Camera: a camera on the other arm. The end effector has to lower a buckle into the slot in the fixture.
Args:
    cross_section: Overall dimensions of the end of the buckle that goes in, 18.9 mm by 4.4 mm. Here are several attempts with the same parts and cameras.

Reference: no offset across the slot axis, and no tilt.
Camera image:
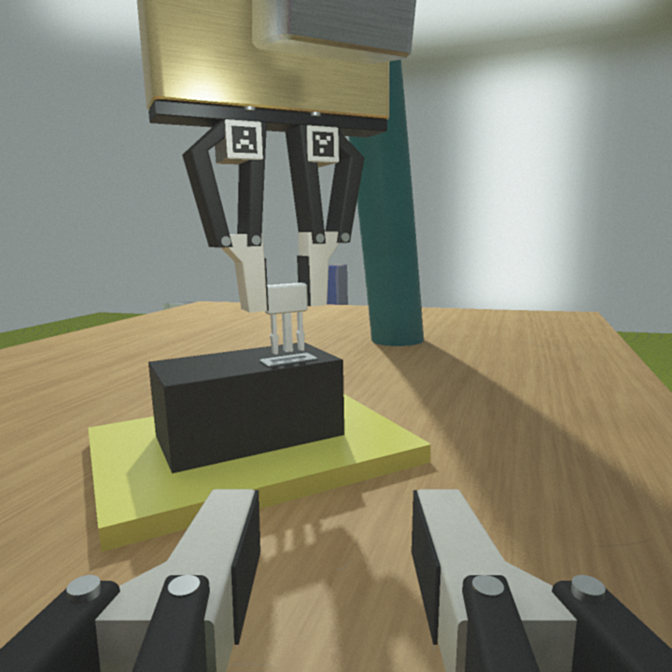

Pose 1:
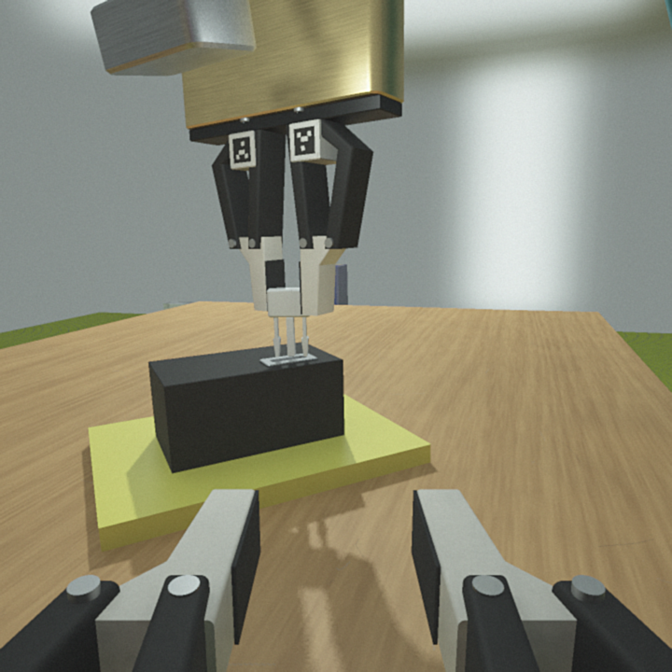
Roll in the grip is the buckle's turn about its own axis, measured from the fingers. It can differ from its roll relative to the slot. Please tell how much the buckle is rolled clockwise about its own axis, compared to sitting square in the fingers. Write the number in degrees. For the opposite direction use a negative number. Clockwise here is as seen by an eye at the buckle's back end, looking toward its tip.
-31
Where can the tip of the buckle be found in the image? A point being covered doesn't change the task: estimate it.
(291, 355)
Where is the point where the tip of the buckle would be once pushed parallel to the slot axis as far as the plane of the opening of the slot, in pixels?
(291, 359)
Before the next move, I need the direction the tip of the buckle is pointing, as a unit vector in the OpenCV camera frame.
[0.02, 0.98, 0.20]
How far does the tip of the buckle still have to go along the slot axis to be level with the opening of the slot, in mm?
2.1 mm

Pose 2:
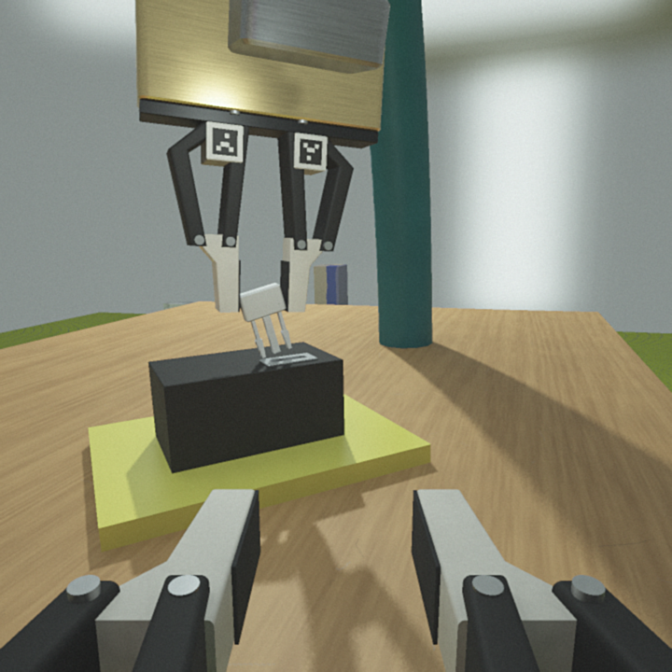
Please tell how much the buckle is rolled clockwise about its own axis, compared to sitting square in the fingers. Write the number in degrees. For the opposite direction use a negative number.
0
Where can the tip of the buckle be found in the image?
(276, 352)
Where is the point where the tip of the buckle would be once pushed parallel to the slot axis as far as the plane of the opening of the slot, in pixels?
(276, 357)
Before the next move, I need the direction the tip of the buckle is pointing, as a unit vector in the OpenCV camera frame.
[0.24, 0.93, 0.30]
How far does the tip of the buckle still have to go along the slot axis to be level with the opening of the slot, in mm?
2.9 mm

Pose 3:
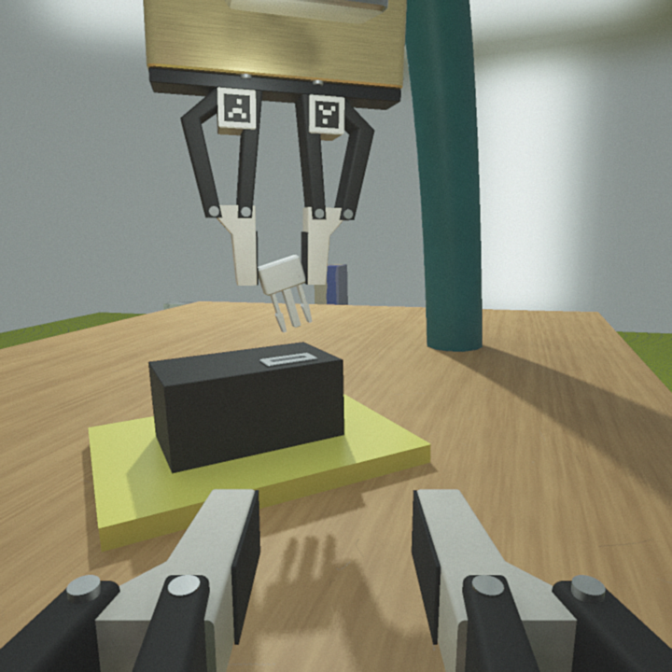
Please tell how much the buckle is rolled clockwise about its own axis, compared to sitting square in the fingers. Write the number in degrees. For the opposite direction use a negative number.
-10
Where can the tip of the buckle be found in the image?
(296, 326)
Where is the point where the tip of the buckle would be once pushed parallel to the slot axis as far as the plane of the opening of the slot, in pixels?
(298, 358)
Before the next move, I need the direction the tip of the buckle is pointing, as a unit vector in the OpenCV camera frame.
[0.25, 0.92, 0.31]
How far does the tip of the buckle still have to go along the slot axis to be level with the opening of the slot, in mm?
17.7 mm

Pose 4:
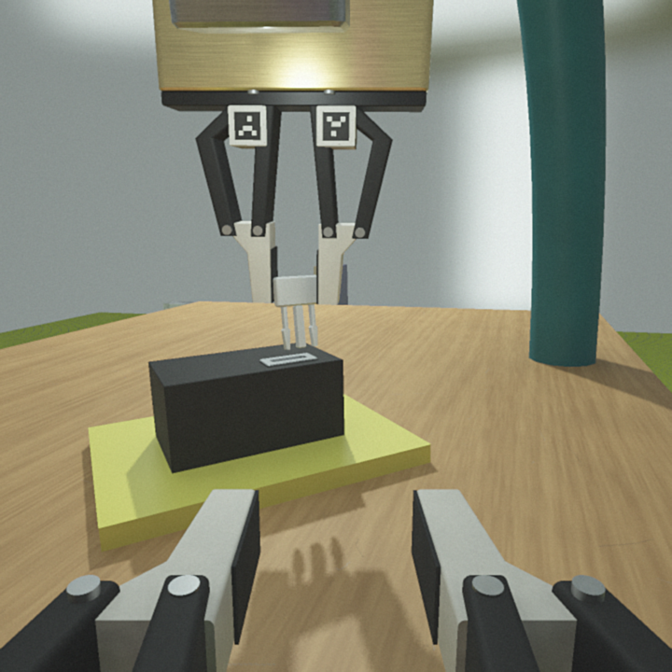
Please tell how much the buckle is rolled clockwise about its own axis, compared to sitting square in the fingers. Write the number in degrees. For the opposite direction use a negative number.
-31
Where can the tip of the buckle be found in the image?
(301, 347)
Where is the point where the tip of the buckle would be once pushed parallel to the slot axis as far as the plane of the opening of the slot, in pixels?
(301, 365)
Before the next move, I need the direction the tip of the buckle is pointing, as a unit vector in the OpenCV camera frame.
[0.08, 0.99, 0.07]
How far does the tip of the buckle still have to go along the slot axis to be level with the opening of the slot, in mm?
9.4 mm

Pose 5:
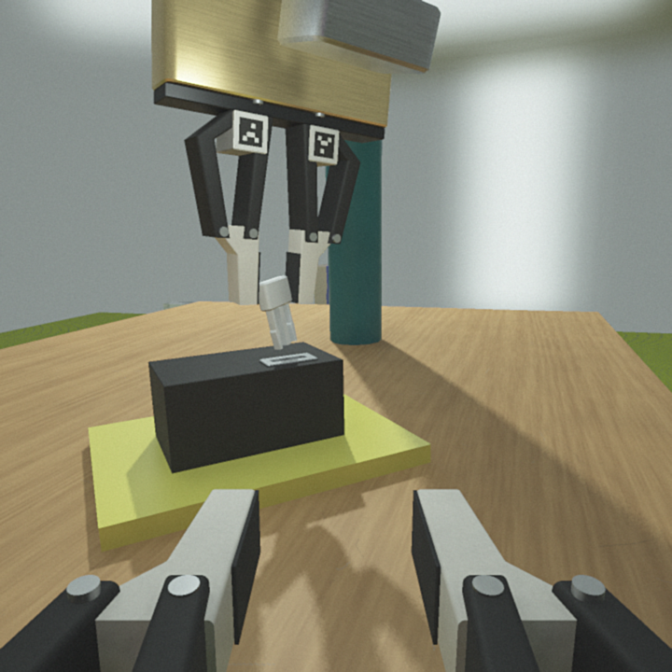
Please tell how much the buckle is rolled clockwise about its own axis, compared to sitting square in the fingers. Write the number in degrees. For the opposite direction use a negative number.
-29
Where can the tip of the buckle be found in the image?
(286, 344)
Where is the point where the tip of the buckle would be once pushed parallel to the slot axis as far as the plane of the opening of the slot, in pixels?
(286, 357)
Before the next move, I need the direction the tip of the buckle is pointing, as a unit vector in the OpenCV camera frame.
[0.20, 0.96, 0.21]
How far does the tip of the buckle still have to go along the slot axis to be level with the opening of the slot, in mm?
7.2 mm

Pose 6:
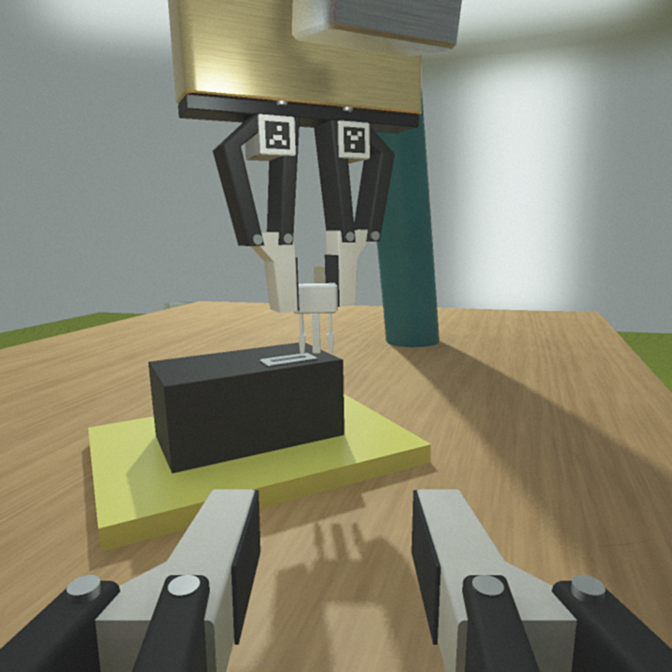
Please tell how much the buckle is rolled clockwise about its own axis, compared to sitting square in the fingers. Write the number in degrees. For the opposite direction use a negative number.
30
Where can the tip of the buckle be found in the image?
(316, 352)
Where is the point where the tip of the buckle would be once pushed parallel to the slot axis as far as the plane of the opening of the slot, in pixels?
(317, 361)
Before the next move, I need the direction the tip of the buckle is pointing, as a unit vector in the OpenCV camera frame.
[0.02, 0.98, 0.20]
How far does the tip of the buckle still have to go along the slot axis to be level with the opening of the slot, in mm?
4.5 mm

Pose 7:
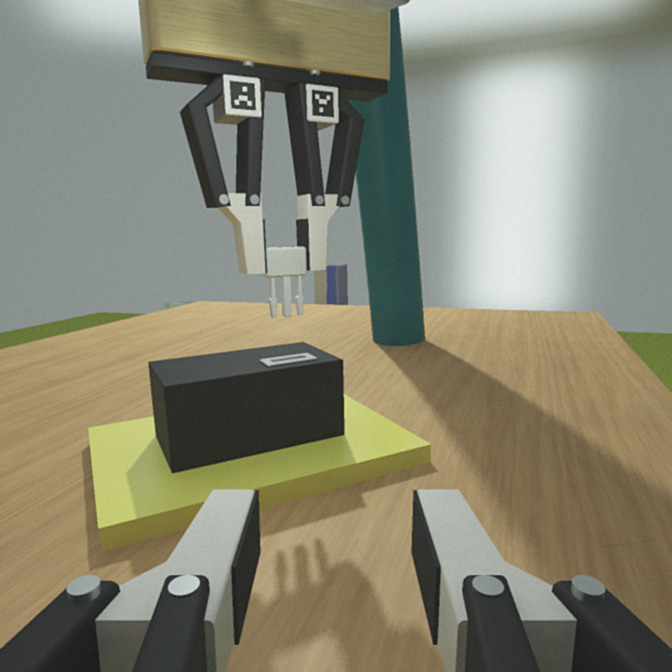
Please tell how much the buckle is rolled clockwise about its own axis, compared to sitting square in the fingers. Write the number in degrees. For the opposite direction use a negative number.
0
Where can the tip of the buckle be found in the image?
(287, 316)
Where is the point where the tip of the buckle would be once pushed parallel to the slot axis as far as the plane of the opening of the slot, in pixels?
(288, 358)
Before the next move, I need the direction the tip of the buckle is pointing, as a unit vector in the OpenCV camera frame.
[0.02, 0.98, 0.20]
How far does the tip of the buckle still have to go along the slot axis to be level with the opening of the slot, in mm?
23.2 mm
